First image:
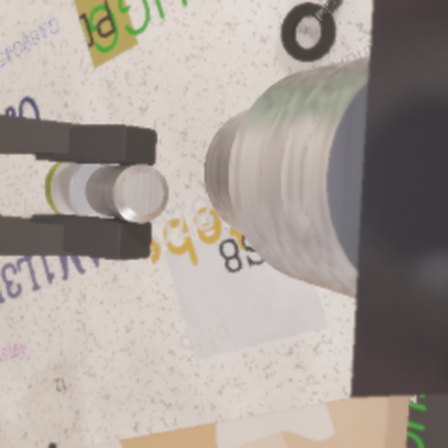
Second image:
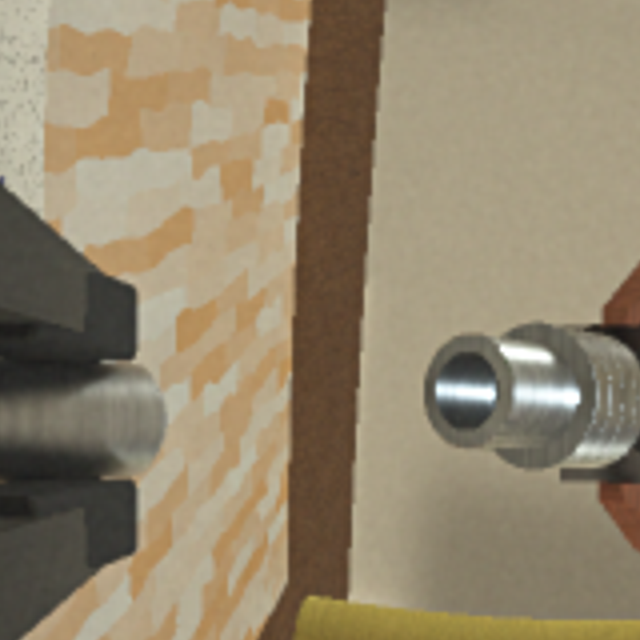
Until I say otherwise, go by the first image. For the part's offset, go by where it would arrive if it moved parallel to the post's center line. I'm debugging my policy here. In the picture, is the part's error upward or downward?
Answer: Upward
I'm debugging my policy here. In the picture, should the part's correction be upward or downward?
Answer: Downward
